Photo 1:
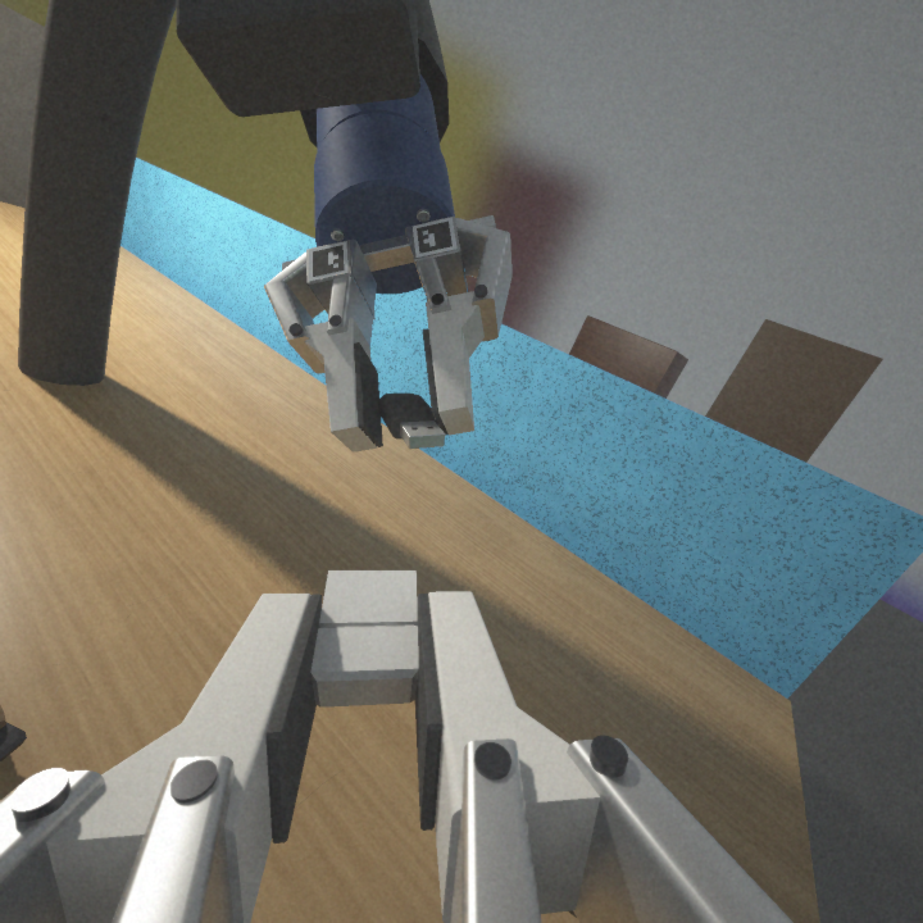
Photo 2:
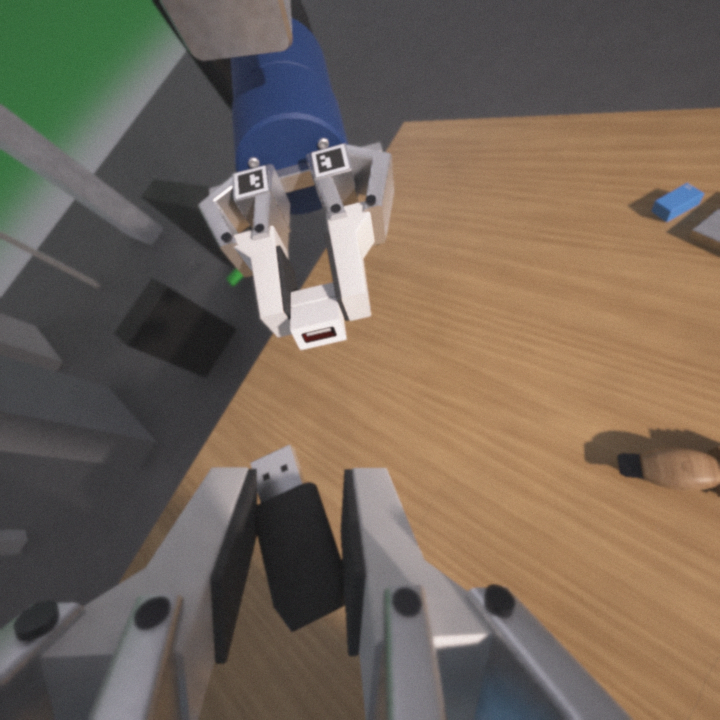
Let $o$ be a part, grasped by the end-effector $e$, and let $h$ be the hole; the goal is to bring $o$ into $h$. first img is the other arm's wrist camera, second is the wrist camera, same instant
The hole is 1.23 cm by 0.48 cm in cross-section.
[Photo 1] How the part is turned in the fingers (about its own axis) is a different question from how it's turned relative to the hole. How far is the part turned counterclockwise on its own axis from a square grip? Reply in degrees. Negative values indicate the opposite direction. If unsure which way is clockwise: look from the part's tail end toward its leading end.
17

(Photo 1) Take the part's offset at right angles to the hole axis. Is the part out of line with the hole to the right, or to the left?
right

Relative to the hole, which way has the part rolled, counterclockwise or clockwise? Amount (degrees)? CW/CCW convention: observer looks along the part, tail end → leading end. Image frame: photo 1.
0°

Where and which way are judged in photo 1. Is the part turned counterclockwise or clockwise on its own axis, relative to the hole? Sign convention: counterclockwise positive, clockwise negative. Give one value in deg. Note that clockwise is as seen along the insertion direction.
0

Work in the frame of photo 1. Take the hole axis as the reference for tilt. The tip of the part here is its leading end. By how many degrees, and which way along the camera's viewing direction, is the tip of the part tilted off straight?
10° toward the camera

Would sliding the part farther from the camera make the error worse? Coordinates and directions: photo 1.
No

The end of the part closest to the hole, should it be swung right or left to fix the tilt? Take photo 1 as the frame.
It should be swung left.

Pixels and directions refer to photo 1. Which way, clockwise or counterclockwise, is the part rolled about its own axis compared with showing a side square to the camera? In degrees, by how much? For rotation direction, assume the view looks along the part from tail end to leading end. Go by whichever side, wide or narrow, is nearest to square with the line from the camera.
Counterclockwise, 35°

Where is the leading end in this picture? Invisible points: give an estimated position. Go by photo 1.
[427, 441]

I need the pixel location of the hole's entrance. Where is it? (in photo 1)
[372, 587]

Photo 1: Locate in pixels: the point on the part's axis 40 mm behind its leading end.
[397, 400]

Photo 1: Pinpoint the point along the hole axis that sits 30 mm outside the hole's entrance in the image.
[379, 500]

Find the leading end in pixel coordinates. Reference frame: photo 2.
[272, 455]

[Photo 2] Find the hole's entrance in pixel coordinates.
[319, 334]

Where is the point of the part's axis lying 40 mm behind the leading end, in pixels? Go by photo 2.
[318, 616]

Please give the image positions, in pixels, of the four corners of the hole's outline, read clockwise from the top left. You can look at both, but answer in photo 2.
[302, 334], [332, 327], [336, 335], [306, 342]

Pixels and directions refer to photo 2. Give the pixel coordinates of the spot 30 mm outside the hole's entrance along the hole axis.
[323, 398]

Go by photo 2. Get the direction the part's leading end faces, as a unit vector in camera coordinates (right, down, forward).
[-0.38, -0.77, 0.51]

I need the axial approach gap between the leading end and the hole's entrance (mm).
50.6 mm

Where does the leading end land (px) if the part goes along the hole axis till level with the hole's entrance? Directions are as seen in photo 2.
[278, 330]

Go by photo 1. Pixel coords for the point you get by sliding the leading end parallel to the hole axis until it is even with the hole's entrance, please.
[436, 567]
